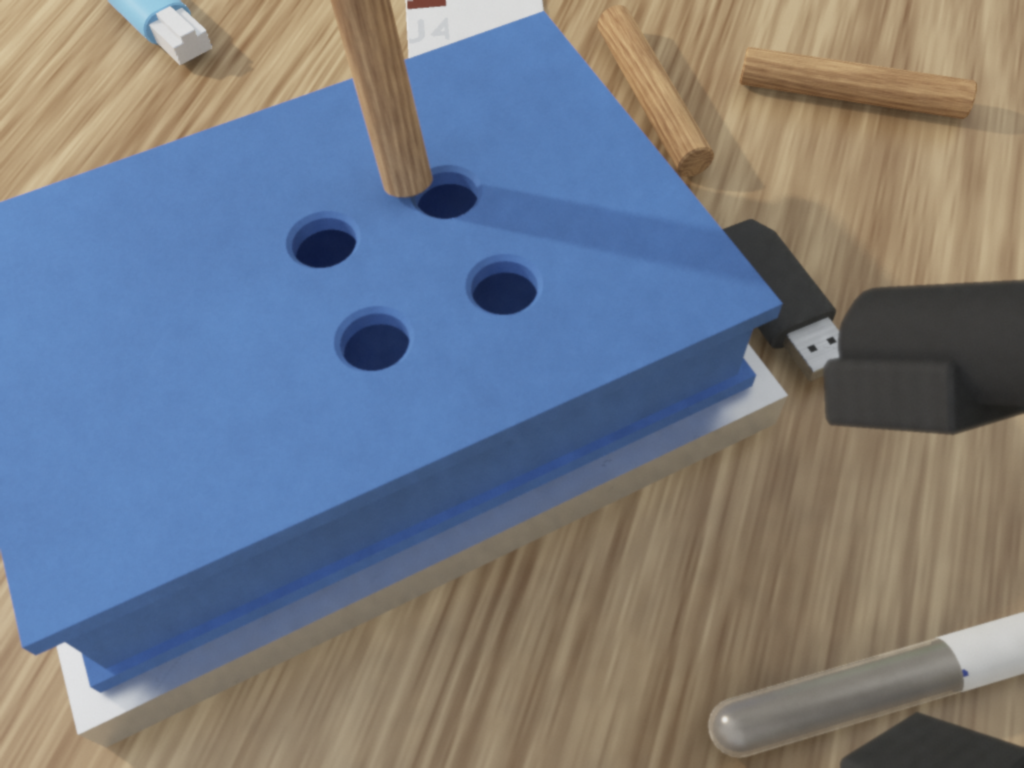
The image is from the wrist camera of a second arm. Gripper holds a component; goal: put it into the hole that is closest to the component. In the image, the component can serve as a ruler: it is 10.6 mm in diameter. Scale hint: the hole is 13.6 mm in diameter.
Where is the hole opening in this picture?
(446, 191)

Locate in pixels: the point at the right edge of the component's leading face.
(430, 180)

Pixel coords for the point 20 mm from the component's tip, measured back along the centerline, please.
(386, 100)

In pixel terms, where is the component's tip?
(408, 184)

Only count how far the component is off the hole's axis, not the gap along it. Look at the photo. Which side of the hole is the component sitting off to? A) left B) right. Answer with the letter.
A

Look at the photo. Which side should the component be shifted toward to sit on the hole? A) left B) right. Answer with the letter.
B

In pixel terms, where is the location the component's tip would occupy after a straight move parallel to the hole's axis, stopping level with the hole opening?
(409, 188)

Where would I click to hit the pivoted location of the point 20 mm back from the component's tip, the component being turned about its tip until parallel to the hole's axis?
(395, 113)

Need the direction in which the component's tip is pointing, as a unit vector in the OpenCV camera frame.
[0.14, 0.69, 0.71]

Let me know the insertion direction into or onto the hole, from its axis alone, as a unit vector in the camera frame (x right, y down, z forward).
[0.03, 0.52, 0.85]

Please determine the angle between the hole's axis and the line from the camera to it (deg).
43

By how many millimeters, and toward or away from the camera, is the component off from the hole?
2.3 mm away from the camera.

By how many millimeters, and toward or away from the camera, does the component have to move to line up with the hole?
2.3 mm toward the camera.

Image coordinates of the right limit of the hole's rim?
(477, 187)

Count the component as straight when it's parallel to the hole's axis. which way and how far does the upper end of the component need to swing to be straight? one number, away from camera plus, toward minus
-13°

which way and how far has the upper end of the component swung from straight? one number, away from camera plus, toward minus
+13°
